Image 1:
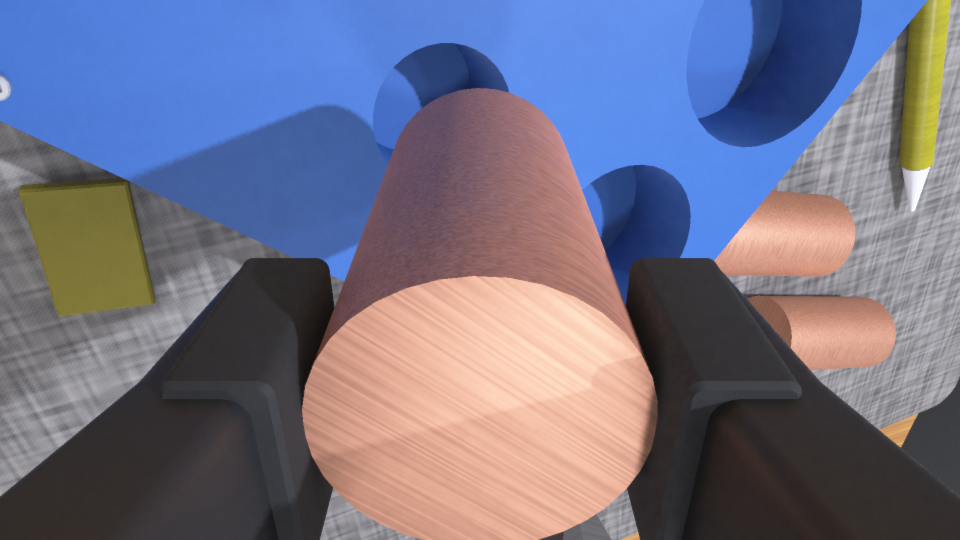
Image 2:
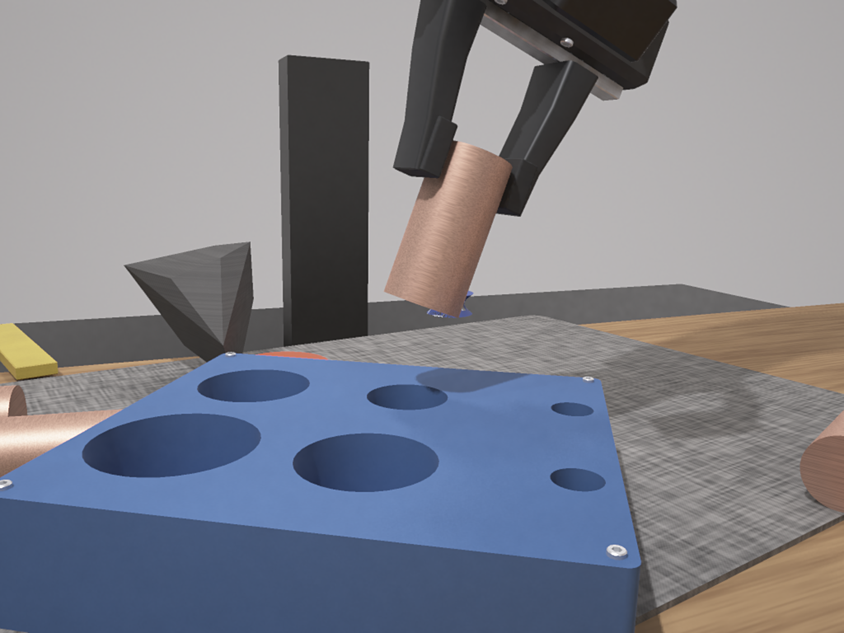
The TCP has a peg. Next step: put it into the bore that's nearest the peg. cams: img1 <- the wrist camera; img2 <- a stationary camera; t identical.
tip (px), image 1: (480, 179)
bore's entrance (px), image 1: (444, 118)
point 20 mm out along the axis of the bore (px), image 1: (475, 145)
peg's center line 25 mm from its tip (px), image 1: (480, 243)
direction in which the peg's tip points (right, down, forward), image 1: [0.00, -0.48, 0.88]
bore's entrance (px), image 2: (407, 396)
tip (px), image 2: (421, 304)
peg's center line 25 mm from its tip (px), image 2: (442, 244)
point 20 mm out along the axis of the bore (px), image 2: (408, 348)
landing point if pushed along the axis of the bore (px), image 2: (419, 394)
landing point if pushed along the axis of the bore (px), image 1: (420, 122)
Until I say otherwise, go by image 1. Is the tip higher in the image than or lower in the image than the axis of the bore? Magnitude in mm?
0 mm
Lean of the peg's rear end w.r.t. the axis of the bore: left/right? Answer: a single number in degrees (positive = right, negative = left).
-21
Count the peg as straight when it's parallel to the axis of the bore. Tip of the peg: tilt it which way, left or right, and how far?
21° to the left
